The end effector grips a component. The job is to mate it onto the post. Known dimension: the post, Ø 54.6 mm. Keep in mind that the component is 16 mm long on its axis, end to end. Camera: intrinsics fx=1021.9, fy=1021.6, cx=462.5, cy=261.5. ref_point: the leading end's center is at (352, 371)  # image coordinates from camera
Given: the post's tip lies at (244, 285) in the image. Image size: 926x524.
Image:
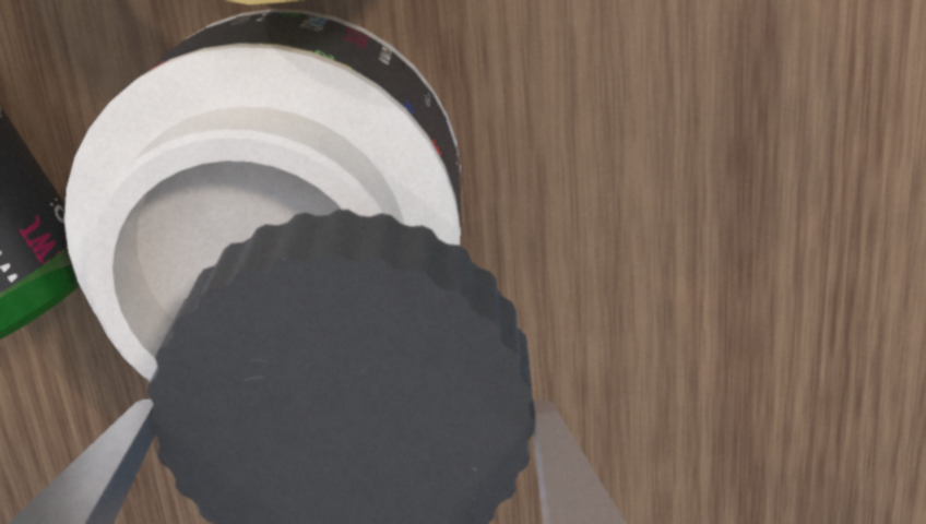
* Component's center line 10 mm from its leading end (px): (345, 405)
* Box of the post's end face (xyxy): [90, 138, 397, 415]
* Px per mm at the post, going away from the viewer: 5.2
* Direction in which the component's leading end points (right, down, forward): [0.01, -0.45, 0.89]

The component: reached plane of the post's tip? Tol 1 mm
No
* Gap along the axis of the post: 6.1 mm
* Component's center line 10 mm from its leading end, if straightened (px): (345, 402)
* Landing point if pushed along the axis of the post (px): (355, 354)

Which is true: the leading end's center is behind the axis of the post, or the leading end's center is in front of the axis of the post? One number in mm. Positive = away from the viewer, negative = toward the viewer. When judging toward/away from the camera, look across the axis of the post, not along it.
6.6

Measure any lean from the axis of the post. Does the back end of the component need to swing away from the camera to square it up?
No

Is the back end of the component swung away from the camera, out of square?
Yes
